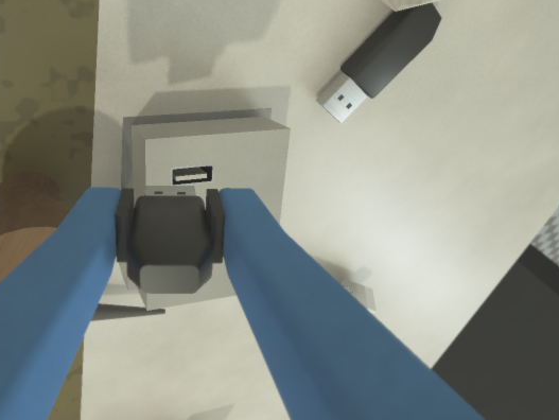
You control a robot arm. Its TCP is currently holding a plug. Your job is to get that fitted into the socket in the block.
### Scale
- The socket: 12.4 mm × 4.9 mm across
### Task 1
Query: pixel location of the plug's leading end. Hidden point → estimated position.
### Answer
(169, 193)
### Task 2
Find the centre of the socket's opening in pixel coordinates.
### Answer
(192, 175)
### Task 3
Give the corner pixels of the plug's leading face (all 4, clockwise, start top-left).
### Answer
(145, 185), (194, 185), (194, 202), (145, 202)
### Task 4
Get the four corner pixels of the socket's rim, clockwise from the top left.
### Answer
(172, 169), (212, 165), (211, 181), (172, 185)
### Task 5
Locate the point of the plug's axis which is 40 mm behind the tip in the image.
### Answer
(169, 274)
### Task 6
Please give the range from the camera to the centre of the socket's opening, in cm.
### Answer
14.0 cm
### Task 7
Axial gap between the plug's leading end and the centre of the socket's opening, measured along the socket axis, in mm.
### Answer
20.5 mm
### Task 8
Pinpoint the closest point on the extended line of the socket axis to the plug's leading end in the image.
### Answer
(219, 201)
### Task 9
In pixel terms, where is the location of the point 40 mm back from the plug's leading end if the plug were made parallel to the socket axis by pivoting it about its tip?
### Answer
(239, 277)
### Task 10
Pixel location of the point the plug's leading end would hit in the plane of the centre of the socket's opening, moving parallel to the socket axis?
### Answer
(148, 167)
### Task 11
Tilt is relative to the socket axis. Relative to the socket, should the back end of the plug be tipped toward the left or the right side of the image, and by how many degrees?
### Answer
Toward the right side, 17 degrees
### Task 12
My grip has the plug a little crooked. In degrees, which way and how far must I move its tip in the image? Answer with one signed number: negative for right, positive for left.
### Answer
17°
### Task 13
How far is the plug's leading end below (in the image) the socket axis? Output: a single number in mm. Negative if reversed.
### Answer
-3.5
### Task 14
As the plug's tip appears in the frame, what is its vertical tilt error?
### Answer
Tip tilted down
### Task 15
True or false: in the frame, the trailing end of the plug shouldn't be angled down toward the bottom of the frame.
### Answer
False
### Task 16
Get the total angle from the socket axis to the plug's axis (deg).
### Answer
18°
